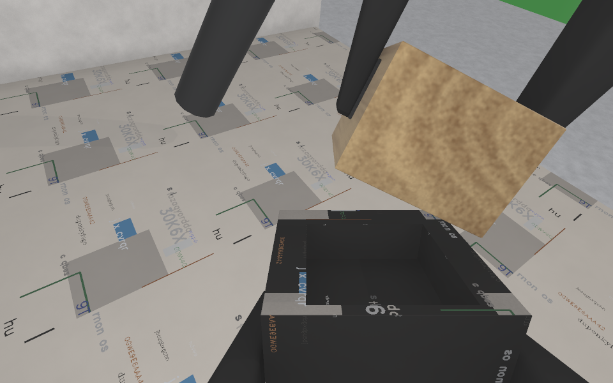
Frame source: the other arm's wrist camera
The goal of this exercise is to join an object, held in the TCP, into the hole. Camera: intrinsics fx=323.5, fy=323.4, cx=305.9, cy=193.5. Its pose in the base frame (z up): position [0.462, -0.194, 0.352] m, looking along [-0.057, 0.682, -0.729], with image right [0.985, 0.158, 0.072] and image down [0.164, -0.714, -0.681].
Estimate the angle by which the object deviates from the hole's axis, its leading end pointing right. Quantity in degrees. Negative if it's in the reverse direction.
-24
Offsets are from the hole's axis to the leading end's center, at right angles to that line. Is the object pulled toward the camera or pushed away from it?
pushed
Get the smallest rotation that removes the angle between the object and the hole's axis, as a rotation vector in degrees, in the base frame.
[3, -23, 11]
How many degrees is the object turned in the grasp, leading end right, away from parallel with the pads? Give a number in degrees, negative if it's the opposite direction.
0
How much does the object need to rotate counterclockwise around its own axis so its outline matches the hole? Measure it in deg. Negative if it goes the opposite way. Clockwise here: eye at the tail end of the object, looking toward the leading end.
+3
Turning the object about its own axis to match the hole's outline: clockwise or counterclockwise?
counterclockwise
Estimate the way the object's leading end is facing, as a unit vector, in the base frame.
[-0.30, -0.43, -0.85]
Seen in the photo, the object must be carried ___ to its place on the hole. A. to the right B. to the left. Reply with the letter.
B
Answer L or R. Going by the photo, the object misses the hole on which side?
R
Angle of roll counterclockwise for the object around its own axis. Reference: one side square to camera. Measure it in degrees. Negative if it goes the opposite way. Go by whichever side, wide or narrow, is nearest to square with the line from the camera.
+19
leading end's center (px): [393, 178]
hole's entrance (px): [375, 256]
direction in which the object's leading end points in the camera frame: [-0.43, 0.84, 0.34]
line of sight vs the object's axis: 80 deg
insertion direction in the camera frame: [0.00, 0.93, 0.38]
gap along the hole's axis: 34.6 mm
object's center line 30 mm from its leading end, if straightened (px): [402, 96]
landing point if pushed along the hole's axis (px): [385, 255]
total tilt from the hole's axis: 25 deg
